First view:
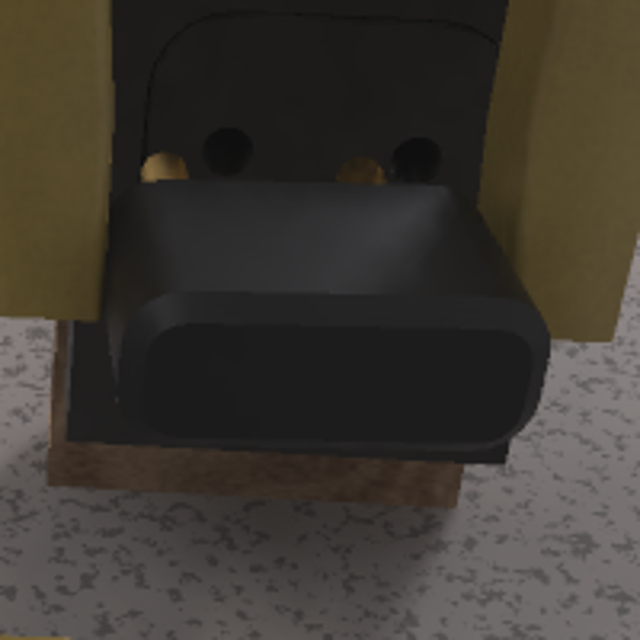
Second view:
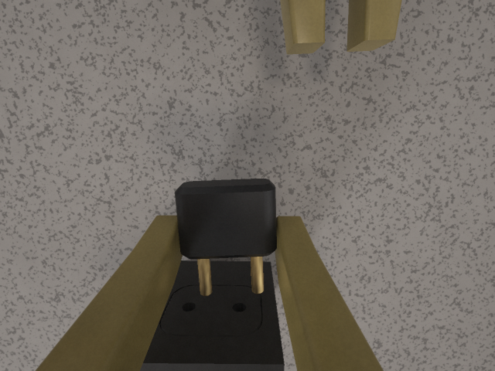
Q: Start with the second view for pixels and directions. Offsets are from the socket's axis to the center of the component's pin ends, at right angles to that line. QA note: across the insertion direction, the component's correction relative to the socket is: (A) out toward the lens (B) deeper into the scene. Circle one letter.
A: B
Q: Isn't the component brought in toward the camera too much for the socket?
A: Yes
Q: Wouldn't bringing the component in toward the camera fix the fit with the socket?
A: No
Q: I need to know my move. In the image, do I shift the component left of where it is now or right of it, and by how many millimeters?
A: Left of it, 6.7 mm
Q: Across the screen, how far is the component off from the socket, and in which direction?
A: 6.7 mm to the right
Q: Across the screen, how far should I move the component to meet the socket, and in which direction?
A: 6.7 mm to the left
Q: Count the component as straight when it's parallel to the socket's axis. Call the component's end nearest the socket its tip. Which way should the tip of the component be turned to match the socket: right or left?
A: Left
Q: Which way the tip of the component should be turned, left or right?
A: It should be turned to the left.
